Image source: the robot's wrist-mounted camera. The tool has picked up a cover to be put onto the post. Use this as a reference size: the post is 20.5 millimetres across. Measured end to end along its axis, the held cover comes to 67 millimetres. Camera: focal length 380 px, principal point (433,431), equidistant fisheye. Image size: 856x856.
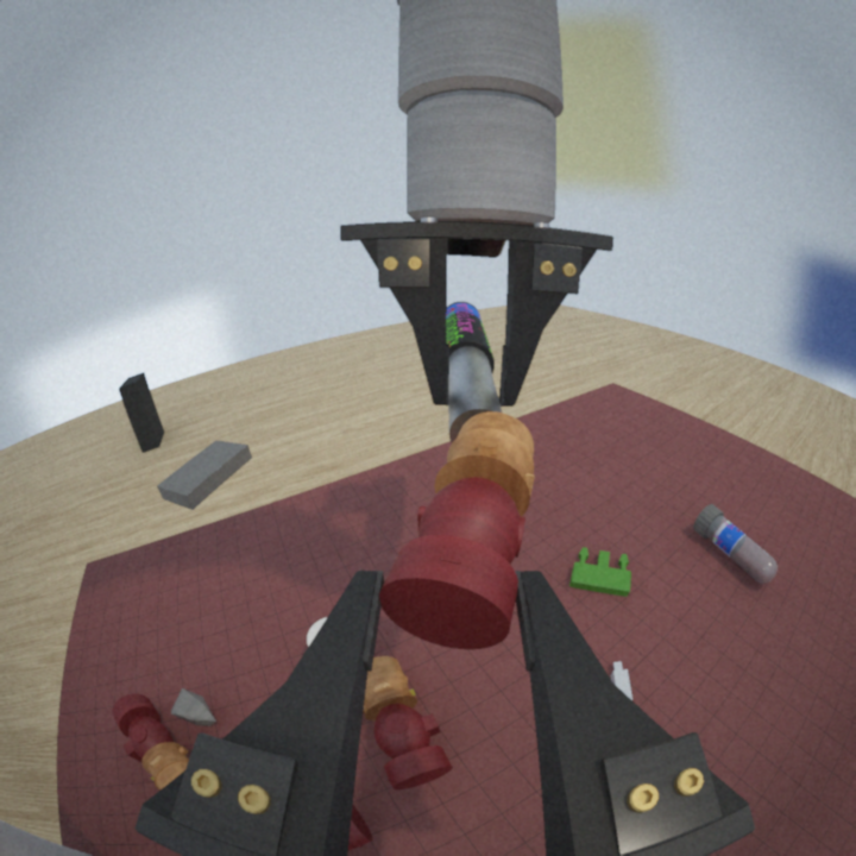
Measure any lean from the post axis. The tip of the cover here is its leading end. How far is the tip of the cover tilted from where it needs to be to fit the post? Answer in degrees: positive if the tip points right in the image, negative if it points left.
+15°

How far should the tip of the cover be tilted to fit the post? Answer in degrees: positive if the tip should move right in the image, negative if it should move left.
-15°

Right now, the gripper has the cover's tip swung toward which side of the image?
Right

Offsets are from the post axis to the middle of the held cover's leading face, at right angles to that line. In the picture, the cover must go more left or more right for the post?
More left

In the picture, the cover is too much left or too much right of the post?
Too much right

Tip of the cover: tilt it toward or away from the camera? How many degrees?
Toward, 4°

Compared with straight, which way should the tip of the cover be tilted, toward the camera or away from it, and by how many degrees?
Toward the camera, 4°
